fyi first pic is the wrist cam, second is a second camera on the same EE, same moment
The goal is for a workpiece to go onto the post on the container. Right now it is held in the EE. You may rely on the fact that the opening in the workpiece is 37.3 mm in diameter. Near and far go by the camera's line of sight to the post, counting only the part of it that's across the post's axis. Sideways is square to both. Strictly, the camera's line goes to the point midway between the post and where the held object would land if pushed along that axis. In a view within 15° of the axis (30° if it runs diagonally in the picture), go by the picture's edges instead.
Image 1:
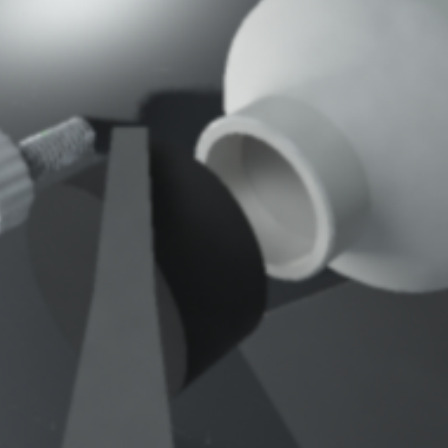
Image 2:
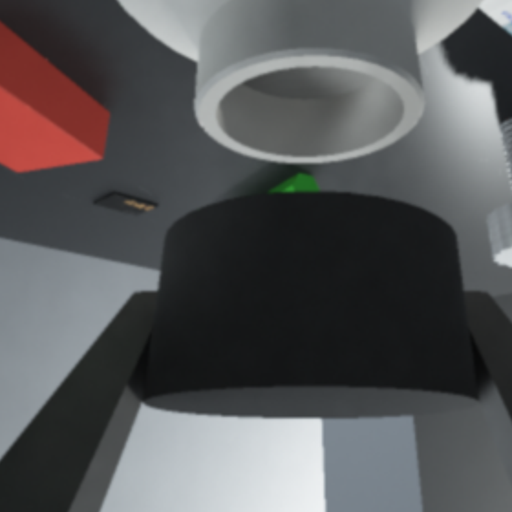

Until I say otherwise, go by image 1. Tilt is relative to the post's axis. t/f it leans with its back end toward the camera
true

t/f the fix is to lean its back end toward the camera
false

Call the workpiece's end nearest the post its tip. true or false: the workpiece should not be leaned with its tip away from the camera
true

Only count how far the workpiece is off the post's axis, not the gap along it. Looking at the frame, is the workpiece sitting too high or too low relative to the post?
Too high
